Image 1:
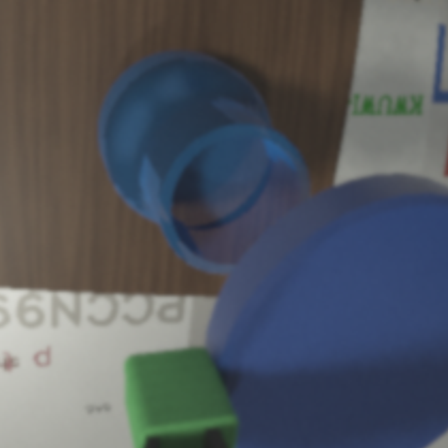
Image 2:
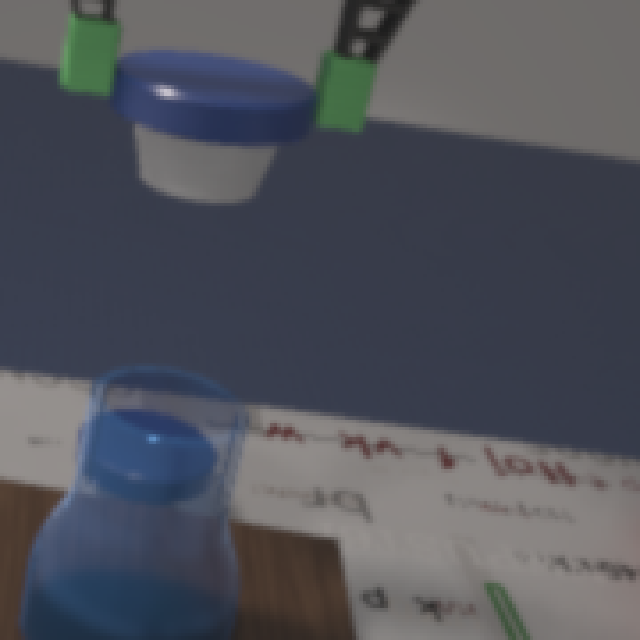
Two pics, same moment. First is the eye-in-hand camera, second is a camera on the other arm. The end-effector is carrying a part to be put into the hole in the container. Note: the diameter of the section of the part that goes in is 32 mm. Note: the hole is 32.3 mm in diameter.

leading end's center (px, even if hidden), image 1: (319, 274)
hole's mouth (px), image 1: (237, 202)
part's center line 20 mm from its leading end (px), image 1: (372, 344)
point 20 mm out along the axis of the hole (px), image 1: (266, 237)
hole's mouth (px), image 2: (170, 403)
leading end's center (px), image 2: (197, 182)
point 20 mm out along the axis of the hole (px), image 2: (186, 326)
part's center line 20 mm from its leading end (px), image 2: (212, 94)
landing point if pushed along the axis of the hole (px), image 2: (156, 386)
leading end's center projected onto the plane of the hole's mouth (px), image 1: (228, 171)

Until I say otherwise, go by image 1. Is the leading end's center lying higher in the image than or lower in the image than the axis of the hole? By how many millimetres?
higher, 8 mm

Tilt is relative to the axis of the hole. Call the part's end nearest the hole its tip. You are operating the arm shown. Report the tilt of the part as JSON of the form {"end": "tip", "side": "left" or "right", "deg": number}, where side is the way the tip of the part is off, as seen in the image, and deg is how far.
{"end": "tip", "side": "right", "deg": 2.0}

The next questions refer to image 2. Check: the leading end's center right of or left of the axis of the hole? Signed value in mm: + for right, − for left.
-4

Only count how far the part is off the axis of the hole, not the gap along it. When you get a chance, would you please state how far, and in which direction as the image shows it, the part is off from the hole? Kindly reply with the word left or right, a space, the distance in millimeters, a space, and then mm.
left 4 mm
